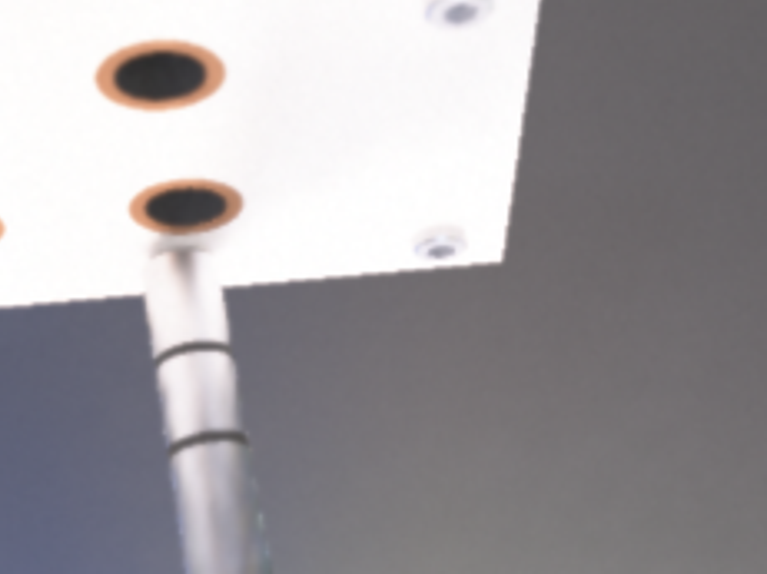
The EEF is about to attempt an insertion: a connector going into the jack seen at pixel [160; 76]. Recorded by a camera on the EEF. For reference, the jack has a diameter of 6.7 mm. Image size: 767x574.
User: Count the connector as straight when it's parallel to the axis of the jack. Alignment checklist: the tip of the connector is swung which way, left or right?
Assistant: left

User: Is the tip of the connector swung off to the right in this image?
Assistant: No.

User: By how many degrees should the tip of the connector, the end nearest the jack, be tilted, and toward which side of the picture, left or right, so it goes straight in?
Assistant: 5° to the right

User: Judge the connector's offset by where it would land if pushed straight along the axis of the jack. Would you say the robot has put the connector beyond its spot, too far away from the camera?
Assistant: Yes

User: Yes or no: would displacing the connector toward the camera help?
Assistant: Yes
